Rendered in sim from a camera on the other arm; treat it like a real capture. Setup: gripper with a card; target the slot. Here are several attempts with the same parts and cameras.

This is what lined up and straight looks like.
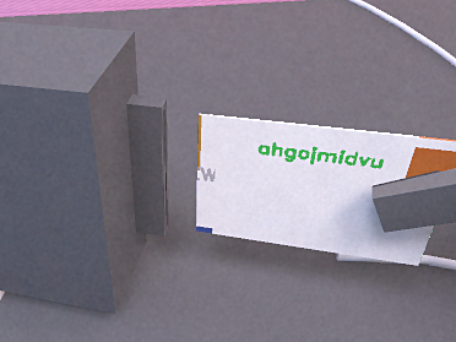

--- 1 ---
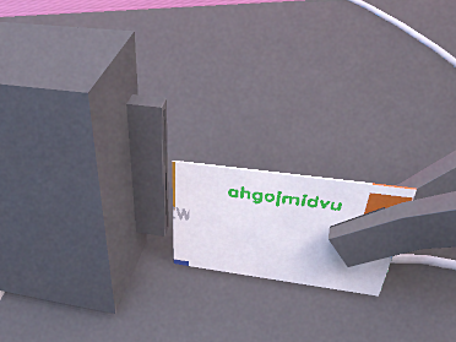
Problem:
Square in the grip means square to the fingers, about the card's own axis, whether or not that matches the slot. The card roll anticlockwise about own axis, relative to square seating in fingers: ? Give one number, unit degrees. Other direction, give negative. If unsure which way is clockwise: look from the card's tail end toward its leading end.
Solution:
0

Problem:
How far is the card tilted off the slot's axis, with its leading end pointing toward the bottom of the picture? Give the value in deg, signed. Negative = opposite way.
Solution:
1

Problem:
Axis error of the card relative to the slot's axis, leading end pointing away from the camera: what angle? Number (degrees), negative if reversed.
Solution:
-1

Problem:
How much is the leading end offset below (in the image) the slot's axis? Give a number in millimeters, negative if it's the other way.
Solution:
17

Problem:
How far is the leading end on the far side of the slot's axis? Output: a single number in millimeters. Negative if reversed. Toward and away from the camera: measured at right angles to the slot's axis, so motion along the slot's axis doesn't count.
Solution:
12
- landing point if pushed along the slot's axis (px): (166, 214)

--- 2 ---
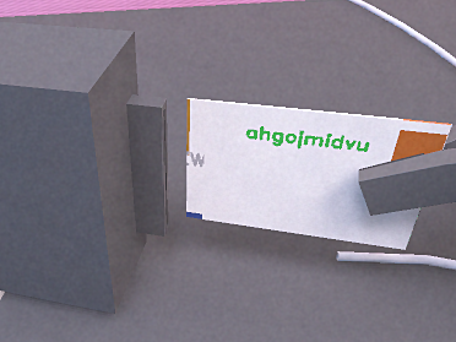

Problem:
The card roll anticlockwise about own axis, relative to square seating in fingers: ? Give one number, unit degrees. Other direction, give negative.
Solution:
0

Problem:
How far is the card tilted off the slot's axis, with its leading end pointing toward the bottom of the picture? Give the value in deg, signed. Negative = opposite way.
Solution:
0

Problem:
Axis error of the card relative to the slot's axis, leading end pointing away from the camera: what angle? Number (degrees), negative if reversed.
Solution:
0

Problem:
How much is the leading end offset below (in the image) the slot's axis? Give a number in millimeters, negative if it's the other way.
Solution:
-5

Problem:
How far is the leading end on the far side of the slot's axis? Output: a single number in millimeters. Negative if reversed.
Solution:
2
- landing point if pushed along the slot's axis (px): (168, 160)

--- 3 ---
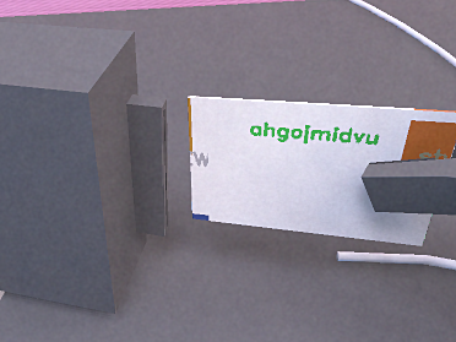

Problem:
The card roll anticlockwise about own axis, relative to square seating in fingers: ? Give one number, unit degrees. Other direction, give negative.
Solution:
-10

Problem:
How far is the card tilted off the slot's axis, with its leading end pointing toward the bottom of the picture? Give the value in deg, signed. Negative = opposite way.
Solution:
2

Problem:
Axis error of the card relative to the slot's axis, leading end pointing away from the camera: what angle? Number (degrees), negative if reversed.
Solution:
2

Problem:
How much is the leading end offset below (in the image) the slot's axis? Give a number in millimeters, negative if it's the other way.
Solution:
-5

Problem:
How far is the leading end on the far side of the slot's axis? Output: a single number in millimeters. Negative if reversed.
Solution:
-4
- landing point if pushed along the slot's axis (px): (165, 159)

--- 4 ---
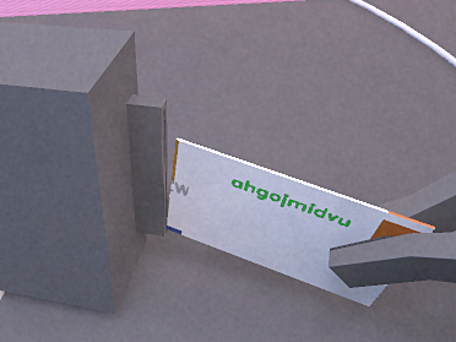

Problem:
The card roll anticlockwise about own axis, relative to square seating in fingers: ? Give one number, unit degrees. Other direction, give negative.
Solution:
-2

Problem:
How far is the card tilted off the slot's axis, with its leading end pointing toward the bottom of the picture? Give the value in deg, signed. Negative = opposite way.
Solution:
-12

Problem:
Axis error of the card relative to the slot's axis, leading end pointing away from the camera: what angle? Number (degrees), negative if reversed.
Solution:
-1

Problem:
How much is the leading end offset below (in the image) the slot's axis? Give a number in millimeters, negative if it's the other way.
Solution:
5

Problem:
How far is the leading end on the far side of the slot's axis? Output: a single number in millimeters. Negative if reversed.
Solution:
-6
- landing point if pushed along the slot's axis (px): (160, 186)

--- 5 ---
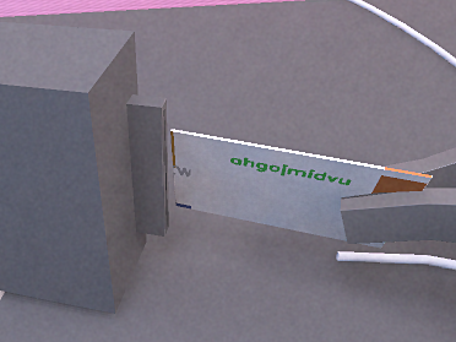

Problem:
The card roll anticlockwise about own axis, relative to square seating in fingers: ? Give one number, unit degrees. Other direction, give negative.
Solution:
22

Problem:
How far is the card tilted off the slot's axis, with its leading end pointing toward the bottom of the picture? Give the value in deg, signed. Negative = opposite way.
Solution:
-3

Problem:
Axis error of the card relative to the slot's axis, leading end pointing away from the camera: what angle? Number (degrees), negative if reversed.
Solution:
-2

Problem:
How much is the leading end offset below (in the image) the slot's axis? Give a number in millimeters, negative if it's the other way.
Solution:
-1

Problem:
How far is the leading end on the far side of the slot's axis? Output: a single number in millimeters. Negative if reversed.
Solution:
2
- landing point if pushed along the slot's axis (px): (167, 170)

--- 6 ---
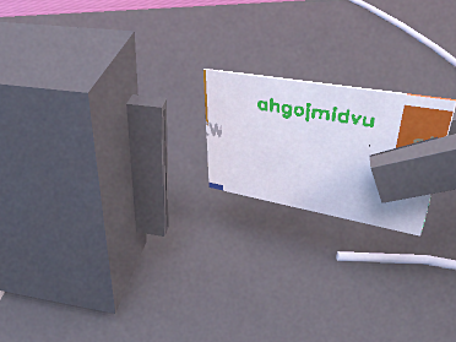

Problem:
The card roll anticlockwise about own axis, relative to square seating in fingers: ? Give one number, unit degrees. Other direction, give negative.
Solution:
-1

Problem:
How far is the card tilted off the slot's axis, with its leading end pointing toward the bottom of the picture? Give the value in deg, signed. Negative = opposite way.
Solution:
-4

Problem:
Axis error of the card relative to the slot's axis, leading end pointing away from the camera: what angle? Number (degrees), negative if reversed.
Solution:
14

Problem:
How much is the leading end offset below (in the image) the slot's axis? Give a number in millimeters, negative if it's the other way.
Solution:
-18

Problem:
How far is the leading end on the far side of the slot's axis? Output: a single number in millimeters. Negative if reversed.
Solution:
17
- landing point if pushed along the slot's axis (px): (180, 129)

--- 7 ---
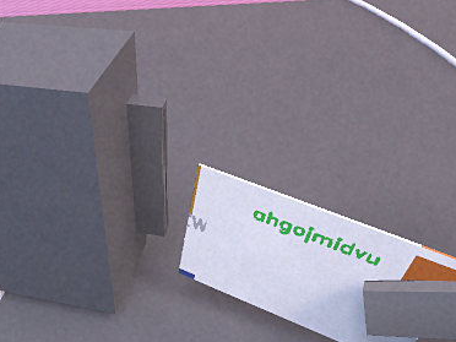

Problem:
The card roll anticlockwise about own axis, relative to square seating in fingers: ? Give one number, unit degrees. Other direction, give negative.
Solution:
20

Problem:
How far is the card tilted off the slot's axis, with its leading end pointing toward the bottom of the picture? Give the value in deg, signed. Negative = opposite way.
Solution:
-13

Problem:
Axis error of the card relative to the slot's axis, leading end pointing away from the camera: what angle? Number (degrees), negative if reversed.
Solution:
3

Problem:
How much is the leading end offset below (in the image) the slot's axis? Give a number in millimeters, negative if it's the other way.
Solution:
17

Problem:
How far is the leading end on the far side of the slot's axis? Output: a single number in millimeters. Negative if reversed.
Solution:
-14
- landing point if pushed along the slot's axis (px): (151, 217)
